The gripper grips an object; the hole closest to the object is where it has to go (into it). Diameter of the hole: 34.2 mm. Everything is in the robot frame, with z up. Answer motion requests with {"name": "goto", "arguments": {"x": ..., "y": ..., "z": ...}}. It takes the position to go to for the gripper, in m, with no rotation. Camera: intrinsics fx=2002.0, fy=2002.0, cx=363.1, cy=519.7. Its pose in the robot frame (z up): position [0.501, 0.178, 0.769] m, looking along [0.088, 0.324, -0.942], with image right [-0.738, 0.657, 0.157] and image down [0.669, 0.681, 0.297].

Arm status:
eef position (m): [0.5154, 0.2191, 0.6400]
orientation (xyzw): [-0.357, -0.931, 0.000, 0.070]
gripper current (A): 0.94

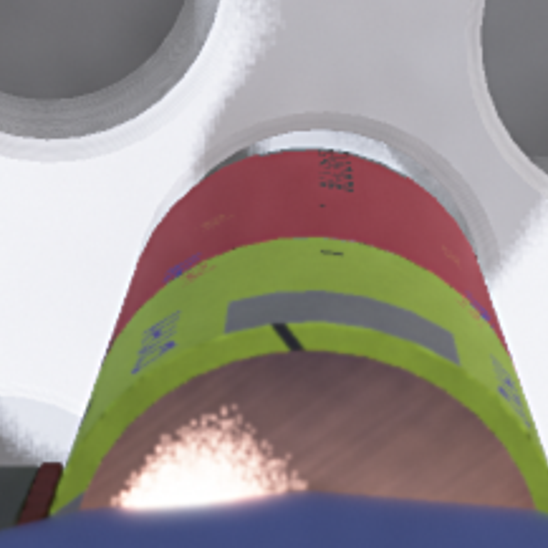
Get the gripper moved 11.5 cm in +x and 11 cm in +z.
{"name": "goto", "arguments": {"x": 0.6304, "y": 0.2191, "z": 0.7500}}
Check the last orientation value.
[-0.357, -0.931, 0.000, 0.070]
